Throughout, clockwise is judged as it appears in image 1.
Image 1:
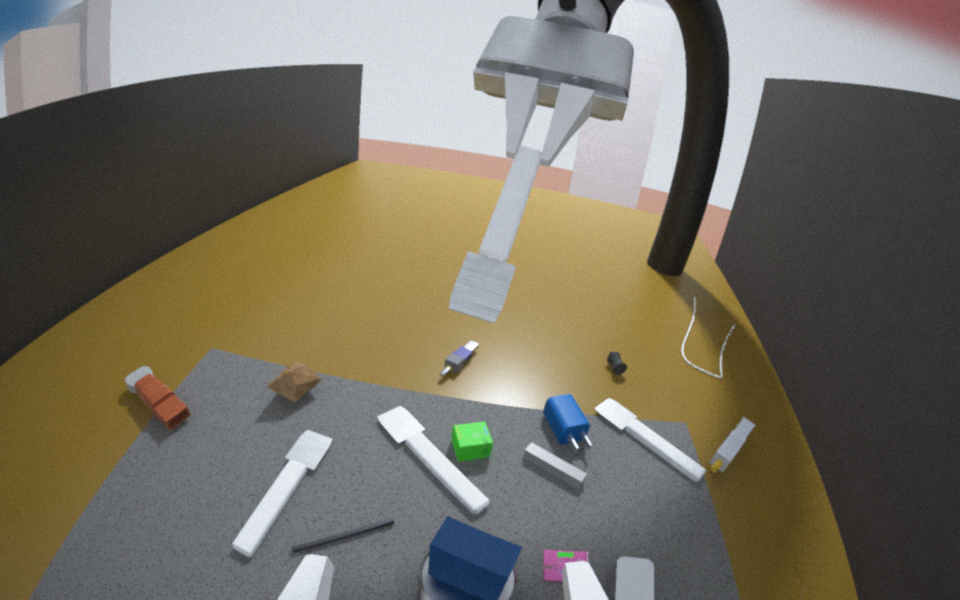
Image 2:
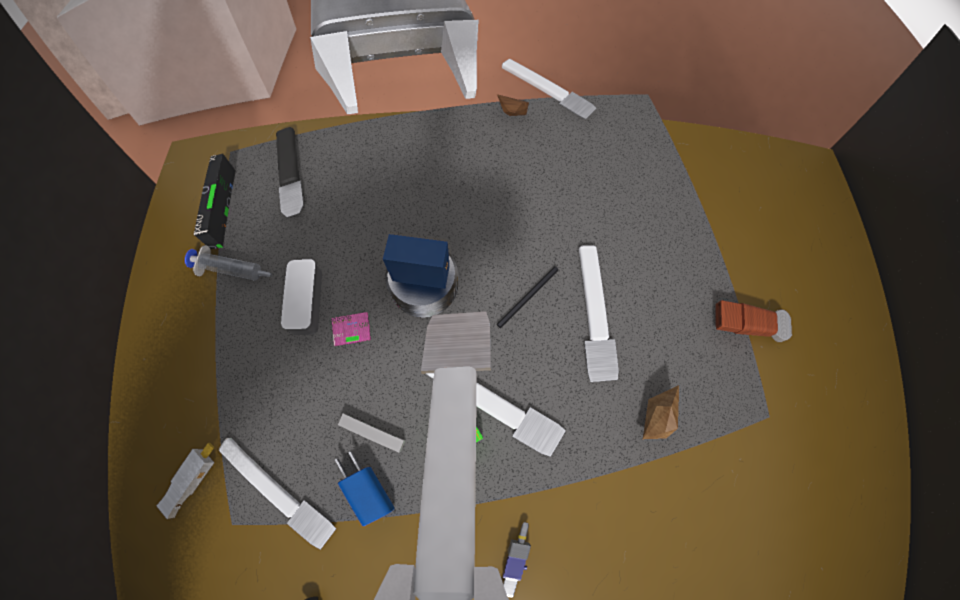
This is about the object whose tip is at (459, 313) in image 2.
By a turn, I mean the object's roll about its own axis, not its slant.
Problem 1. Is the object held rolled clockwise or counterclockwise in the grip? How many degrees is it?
Clockwise, 4.8 degrees
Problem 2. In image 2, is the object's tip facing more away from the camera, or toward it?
Away
